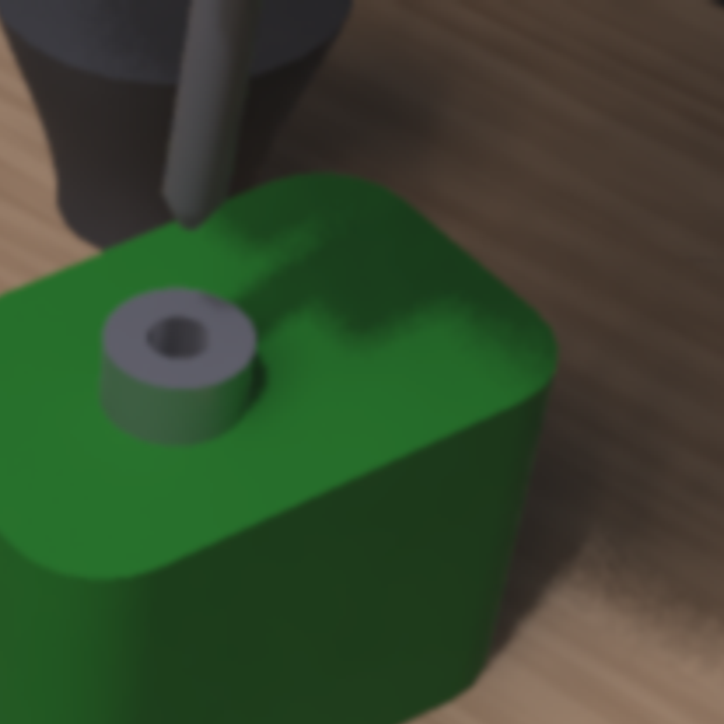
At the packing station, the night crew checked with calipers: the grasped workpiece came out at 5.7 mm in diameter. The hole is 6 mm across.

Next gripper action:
Tilt the grasped workpiece's top 3.4° left and 3.6° farther from the camera, pivoting on its tip. Then slide it straight in.
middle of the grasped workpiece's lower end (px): (190, 221)
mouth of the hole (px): (179, 337)
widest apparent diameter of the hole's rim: 65 px
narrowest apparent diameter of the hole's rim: 42 px
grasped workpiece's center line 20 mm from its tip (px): (221, 38)
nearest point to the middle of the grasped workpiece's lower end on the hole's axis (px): (189, 221)
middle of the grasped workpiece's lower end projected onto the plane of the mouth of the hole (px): (179, 337)
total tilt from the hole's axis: 4.9°
